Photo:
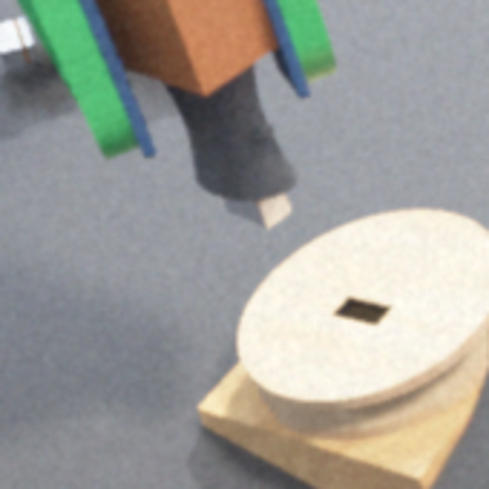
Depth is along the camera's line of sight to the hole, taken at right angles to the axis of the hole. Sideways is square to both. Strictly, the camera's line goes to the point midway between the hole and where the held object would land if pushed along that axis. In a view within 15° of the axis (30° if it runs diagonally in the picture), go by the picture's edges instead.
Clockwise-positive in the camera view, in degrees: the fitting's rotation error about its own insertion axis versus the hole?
8°
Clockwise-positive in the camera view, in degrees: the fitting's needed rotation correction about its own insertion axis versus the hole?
-8°
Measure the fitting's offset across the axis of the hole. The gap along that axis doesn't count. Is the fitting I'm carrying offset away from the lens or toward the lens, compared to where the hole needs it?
It's offset toward the lens.
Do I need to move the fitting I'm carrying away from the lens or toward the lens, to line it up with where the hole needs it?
I need to move it away from the lens.
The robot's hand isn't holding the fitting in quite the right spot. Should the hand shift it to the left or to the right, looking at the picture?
It should shift it to the right.
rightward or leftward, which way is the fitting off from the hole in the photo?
leftward
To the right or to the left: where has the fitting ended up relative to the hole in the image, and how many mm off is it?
To the left, 7 mm
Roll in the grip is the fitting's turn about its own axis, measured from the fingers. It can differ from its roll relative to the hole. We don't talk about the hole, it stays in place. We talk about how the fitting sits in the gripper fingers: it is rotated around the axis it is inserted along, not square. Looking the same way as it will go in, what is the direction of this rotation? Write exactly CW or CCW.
CCW
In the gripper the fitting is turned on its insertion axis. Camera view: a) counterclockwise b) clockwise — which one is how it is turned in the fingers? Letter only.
a
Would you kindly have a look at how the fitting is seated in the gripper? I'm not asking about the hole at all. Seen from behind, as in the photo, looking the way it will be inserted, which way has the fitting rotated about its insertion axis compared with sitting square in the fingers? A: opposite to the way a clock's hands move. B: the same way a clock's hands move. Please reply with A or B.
A
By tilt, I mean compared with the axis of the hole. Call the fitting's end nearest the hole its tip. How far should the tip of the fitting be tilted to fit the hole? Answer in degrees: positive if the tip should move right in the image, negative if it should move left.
+4°
